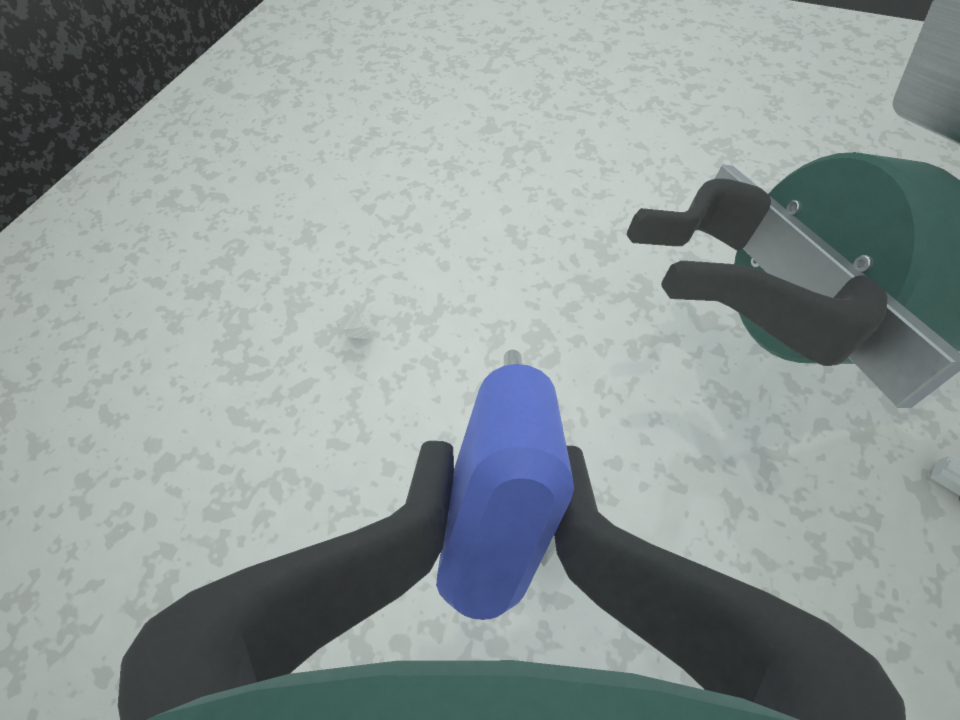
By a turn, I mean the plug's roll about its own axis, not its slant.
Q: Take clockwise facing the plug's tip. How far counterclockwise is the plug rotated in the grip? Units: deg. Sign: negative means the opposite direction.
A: 15
